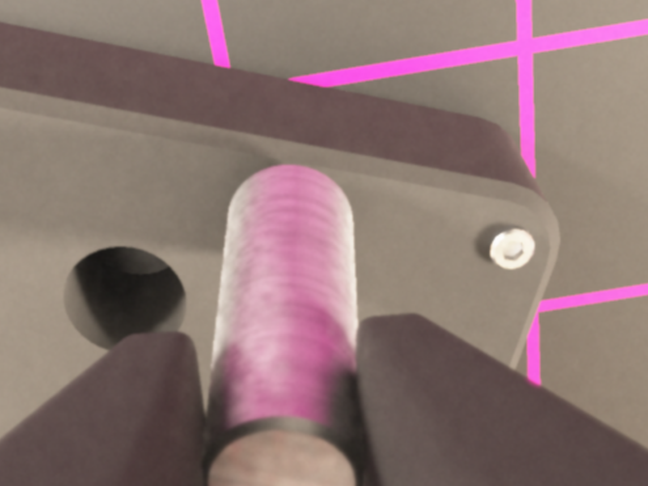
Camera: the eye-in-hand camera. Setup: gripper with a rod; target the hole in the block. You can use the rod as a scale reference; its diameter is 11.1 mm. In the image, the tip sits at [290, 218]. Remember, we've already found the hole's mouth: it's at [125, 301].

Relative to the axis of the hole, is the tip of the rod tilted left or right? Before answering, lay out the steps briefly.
Tip at [290, 218]
30 mm back along its center line: [283, 442]
If it were straight, that would be at [311, 410]
The difference has a component of 24.1 px left
At about 14.5 px/mm, that's 24.1 / 14.5 = 1.7 mm
Its rear end leans asin(1.7 / 30) = 3° that way, so its tip points right
So: Right

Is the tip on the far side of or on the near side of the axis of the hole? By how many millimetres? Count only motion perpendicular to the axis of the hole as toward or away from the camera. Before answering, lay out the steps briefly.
Tip at [290, 218], hole at [125, 301]
Gap along the axis ≈ 2.6 mm
Pushed straight in, it lands at [289, 205]
Its miss has a component of 105.4 px to the near side
Scale that way ≈ 9.72 px/mm
Offset = 105.4 / 9.72 = 10.8 mm
So: Near side, 10.8 mm

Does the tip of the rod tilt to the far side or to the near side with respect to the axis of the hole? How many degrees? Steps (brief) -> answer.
If it were straight, the rod would be seen about 25° from end-on
It's seen about 30° from end-on
Its rear end leans 30 - 25 = 5° to the far side, so its tip points to the near side
So: Near side, 5°

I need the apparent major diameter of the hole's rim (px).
124 px

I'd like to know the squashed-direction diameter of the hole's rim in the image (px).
106 px

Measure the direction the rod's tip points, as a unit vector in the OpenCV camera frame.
[-0.02, -0.69, 0.72]

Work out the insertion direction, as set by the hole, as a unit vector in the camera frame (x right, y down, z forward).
[-0.09, -0.62, 0.78]
